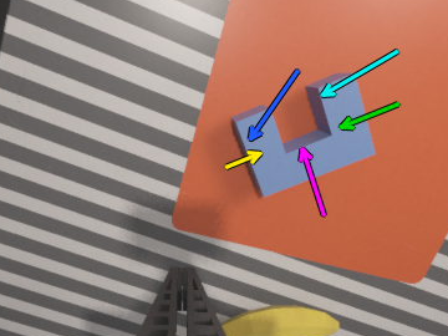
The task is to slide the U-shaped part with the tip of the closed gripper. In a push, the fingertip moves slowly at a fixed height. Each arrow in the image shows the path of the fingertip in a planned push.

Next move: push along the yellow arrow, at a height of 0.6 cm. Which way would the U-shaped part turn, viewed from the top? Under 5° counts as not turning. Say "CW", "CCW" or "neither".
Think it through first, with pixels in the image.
The push goes from (226, 166) to (259, 153).
In the image, it goes mostly right.
The center of mass is at (302, 139). Projected to the push's height, it's at (298, 137).
The push's line passes through the center of mass.
Pushing right, through the center of mass, slides it with almost no turn.
Answer: neither
